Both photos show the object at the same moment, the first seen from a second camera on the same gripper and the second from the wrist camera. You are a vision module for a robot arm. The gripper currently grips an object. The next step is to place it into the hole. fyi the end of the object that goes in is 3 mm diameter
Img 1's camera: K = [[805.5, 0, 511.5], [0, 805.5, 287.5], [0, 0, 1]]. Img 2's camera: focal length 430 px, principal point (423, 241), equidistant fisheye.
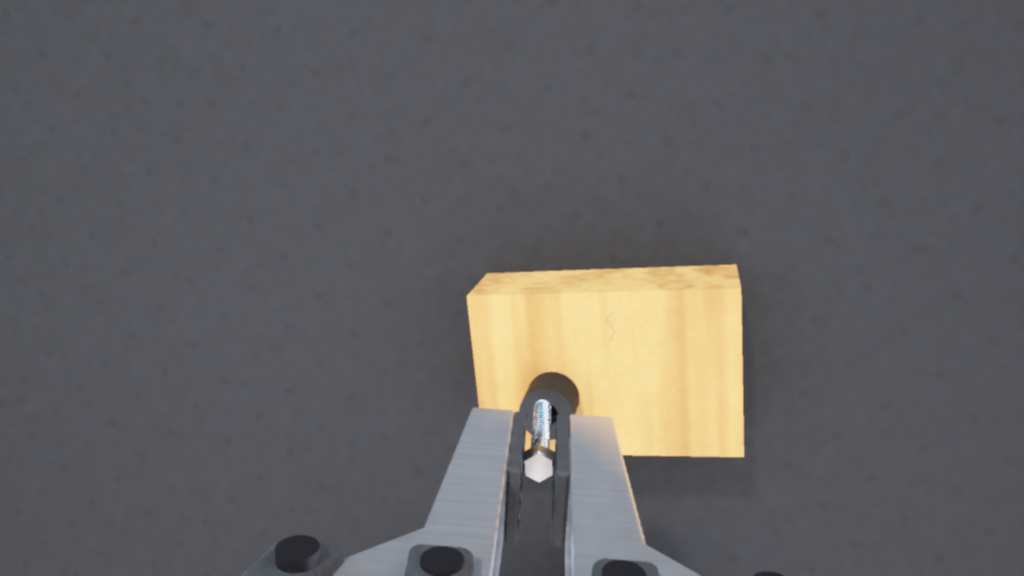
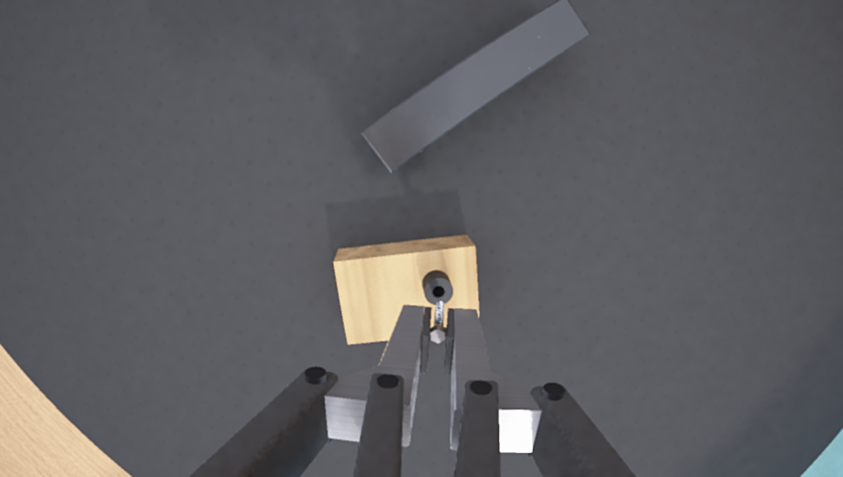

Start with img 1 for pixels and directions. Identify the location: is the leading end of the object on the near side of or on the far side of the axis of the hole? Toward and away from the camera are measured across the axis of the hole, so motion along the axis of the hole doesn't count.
near side
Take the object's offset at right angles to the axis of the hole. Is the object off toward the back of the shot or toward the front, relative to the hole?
Toward the front
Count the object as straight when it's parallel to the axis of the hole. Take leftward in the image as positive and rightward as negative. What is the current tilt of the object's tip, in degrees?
8°
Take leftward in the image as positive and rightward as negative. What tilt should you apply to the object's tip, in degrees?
-8°
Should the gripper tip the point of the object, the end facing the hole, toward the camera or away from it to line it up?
Toward the camera
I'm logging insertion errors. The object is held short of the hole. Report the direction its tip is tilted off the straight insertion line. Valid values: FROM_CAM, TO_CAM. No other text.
FROM_CAM
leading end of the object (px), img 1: (542, 407)
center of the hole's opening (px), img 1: (545, 415)
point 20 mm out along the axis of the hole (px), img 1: (524, 469)
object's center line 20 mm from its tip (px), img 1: (539, 462)
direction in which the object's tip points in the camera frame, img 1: [0.06, -0.27, 0.96]
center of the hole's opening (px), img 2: (438, 292)
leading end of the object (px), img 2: (440, 304)
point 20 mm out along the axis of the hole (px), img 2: (446, 317)
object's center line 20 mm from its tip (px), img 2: (438, 333)
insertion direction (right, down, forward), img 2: [-0.09, -0.26, 0.96]
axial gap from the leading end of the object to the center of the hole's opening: 3.6 mm
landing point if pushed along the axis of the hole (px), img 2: (438, 300)
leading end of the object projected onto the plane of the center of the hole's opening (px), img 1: (545, 398)
